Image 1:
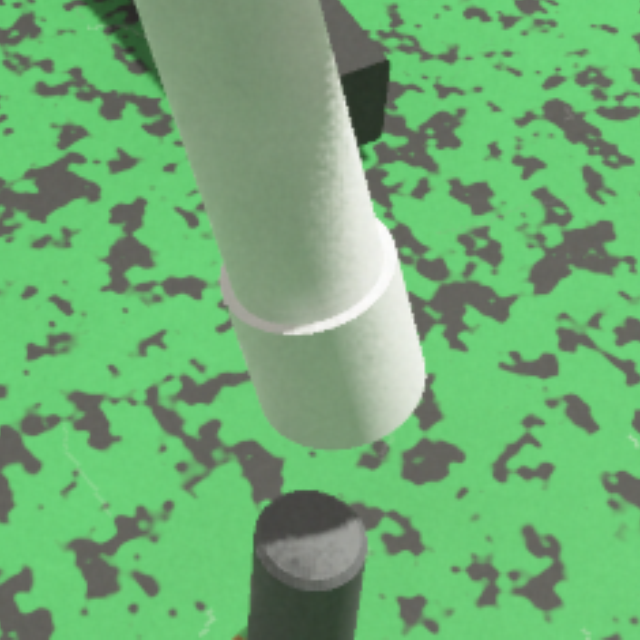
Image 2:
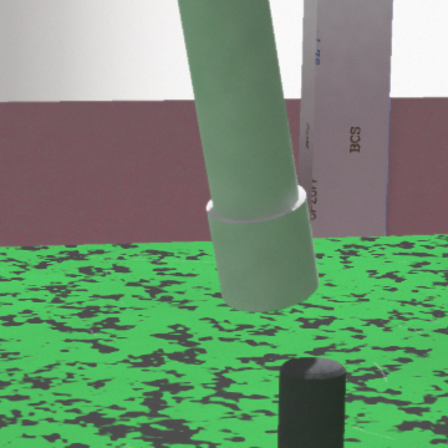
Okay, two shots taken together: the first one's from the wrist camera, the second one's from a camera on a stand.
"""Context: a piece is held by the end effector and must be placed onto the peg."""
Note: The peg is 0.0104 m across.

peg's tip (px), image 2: x=312, y=365
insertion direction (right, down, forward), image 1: [0.00, 0.80, 0.61]
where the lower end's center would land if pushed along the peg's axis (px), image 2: x=269, y=351
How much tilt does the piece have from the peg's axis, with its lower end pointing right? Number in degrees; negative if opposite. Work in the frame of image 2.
9
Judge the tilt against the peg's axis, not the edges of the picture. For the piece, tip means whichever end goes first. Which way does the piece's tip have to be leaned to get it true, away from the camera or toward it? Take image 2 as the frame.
Toward
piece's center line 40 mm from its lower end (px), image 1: x=240, y=42
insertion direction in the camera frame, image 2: [-0.02, 0.98, 0.18]
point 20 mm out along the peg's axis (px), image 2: x=316, y=238
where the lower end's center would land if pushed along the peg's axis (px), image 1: x=333, y=449
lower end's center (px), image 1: x=341, y=382
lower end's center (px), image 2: x=270, y=289
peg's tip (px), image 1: x=311, y=534
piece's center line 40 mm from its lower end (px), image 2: x=231, y=51
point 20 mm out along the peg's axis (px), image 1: x=325, y=395
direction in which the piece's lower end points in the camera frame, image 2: [0.14, 0.92, 0.38]
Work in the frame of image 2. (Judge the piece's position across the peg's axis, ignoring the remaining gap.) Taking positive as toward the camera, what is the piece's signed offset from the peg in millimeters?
-6.7 mm
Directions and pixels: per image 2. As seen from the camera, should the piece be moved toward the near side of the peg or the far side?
near
